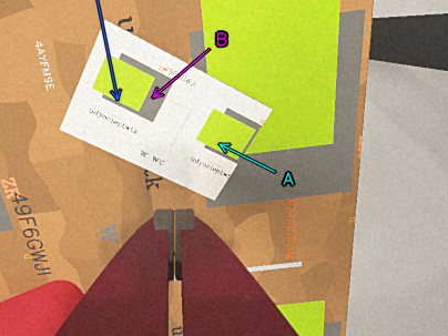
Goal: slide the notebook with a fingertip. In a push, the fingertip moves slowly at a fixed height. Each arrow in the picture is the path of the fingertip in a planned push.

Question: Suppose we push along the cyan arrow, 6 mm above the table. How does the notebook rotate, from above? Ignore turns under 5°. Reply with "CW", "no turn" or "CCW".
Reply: no turn
